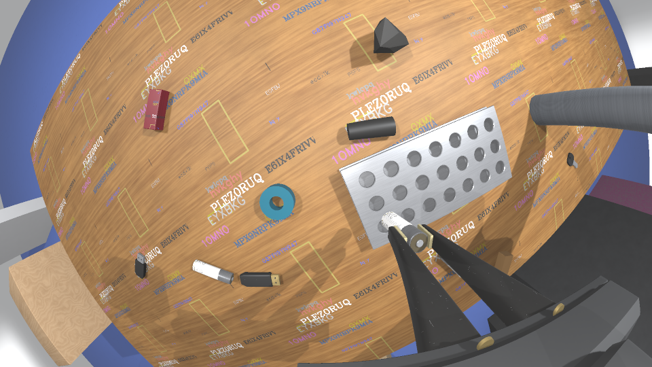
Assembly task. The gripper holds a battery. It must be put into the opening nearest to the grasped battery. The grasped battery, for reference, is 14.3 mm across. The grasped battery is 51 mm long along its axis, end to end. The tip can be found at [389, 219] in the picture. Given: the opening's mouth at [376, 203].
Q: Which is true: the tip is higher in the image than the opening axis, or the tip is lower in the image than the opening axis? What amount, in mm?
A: Lower, 4 mm
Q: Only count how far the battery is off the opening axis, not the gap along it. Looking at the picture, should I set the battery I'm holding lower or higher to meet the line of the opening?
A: higher
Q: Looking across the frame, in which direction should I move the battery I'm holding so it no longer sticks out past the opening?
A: To the left.
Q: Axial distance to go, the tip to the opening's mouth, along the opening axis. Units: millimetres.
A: Unclear at this size: probably 25 to 49 mm. A closer look would help.
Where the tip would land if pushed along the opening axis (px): [378, 207]
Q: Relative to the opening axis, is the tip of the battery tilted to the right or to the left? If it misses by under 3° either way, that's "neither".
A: Left
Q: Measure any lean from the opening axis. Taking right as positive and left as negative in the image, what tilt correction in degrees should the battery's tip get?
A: 7°
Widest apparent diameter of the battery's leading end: 17 px
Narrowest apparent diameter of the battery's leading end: 15 px
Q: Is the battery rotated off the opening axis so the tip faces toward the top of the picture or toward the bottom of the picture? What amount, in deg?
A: Down, 1°
